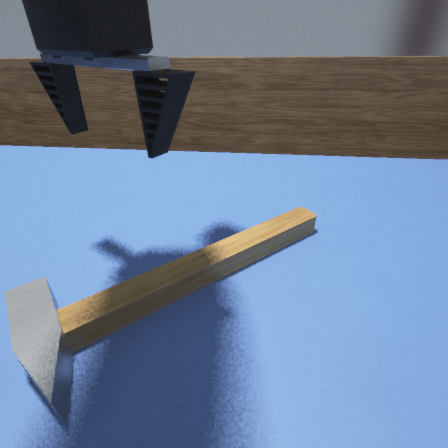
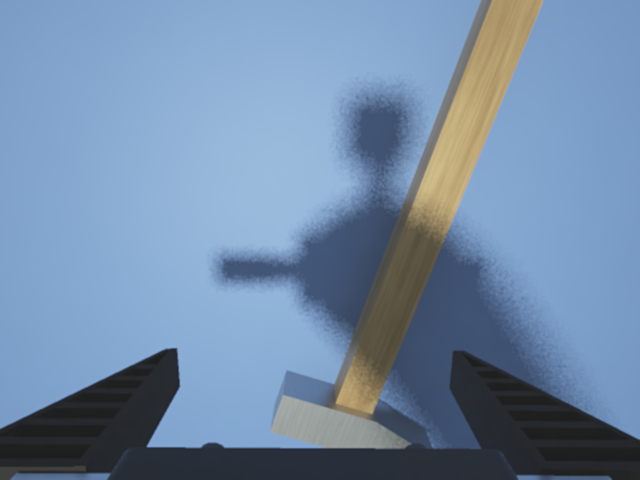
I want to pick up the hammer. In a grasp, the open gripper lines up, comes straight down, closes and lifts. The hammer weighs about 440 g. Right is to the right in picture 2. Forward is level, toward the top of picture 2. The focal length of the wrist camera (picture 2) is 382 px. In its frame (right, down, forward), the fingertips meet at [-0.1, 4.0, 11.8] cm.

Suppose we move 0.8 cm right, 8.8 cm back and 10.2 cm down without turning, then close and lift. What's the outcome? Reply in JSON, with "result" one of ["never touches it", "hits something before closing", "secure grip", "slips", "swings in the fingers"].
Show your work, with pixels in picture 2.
Open fingertips: [261, 405] and [397, 406]
Their height above the table: 0.7 cm
Way in: clear.
The fingers overlap it by 1.8 cm from their tips.
Width at the pads: 7.2 cm
Once gripped, the pads press on it about 10° from head-on.
Weight: about 440 g
Center of mass: [351, 393], 1.5 cm horizontally from the middle of where it's gripped
The pads can hold that.
Answer: {"result": "secure grip"}

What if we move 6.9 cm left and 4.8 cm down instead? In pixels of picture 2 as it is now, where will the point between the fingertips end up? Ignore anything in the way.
[155, 308]

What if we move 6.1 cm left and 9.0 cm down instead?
[203, 277]

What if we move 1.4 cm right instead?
[360, 368]

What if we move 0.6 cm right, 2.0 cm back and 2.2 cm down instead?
[332, 385]
